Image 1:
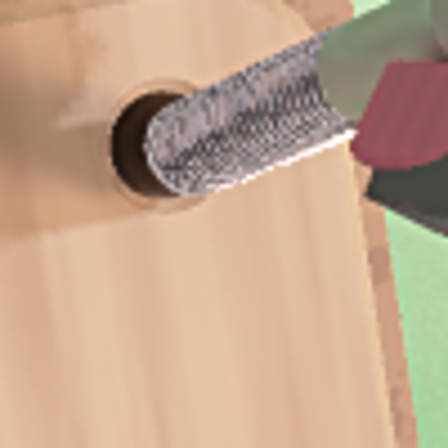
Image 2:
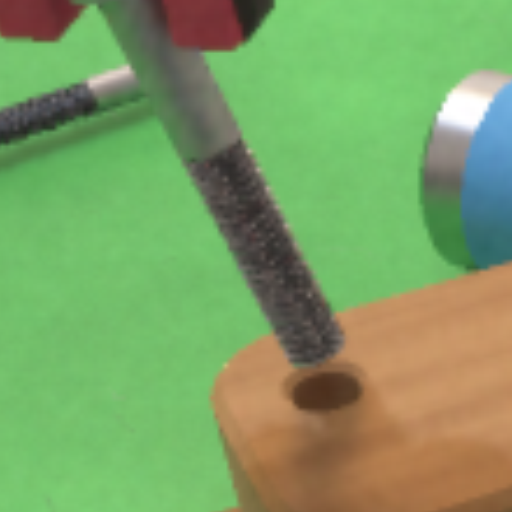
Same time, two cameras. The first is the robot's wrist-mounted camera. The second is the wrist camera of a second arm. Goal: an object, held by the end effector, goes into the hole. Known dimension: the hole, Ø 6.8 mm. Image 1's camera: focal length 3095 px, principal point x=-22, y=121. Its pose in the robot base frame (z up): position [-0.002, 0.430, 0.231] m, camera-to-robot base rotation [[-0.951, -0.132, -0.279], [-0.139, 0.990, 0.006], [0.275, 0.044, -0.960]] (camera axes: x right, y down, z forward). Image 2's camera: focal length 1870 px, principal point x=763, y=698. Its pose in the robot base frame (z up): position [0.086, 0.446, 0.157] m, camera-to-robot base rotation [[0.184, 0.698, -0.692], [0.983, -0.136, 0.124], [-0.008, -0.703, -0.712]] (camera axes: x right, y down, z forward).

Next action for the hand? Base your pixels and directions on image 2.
Tilt the object's tail end 14.1° right and 5.9° closer to the camera, pivoting on its leading end. Then guide it straight in.
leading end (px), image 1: x=187, y=149
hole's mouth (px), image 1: x=166, y=146
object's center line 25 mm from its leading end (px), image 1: x=392, y=60
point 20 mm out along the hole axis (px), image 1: x=286, y=164
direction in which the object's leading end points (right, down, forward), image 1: [-0.37, 0.20, 0.91]
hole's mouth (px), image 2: x=325, y=385
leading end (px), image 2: x=318, y=350
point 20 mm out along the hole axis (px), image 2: x=285, y=198
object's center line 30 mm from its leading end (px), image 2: x=164, y=56
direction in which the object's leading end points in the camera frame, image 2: [0.27, 0.70, 0.67]
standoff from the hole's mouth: 3.9 mm
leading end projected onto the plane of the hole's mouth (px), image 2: x=325, y=385
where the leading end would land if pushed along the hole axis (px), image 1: x=166, y=146
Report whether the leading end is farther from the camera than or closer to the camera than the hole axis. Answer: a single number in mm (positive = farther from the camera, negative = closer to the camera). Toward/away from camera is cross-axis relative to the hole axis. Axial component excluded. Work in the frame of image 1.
0.0
